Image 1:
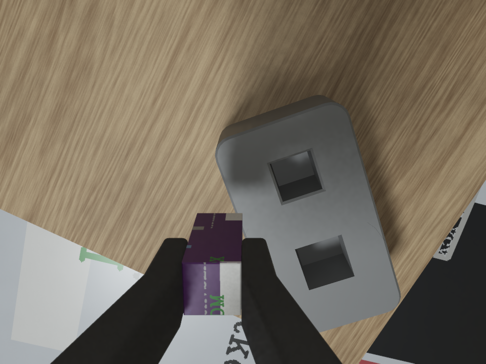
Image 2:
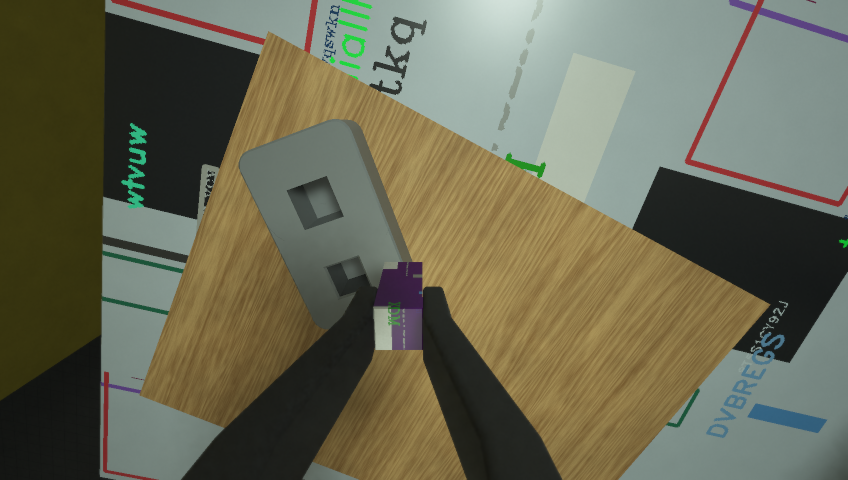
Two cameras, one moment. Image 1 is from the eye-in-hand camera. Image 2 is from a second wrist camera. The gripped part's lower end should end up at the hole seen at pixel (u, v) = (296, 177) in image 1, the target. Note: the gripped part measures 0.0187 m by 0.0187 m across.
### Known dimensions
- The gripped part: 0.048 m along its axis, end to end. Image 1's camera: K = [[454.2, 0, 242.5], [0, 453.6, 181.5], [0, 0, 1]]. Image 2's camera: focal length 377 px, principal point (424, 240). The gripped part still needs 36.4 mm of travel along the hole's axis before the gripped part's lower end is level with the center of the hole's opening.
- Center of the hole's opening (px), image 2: (348, 277)
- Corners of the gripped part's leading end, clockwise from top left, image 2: (384, 261), (422, 261), (422, 295), (385, 295)
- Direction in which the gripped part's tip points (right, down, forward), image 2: [-0.01, -0.31, 0.95]
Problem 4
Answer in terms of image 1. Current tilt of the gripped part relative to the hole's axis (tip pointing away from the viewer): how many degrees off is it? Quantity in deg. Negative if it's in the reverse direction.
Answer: 1
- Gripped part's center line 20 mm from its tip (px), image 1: (217, 253)
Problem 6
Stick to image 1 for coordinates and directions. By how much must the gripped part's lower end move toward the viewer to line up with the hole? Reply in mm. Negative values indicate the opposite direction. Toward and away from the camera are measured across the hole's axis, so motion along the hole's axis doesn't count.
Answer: 10.6
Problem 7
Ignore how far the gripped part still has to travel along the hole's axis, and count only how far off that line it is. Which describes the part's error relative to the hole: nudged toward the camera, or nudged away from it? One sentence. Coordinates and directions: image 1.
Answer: It's nudged away from the camera.
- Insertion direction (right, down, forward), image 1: [0.00, -0.28, 0.96]
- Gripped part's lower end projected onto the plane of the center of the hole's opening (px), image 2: (406, 254)
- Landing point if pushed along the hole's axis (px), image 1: (223, 205)
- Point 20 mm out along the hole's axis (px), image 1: (301, 189)
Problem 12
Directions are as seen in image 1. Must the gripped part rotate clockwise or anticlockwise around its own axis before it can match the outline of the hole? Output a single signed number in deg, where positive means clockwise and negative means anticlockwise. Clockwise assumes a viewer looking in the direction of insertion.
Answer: -19
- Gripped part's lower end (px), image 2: (403, 279)
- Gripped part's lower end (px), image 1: (220, 233)
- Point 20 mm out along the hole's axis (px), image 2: (341, 292)
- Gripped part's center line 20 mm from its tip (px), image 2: (402, 297)
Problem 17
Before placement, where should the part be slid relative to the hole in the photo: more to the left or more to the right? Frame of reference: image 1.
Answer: It should be slid more to the right.
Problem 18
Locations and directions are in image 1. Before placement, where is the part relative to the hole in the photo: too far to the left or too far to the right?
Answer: It's too far to the left.
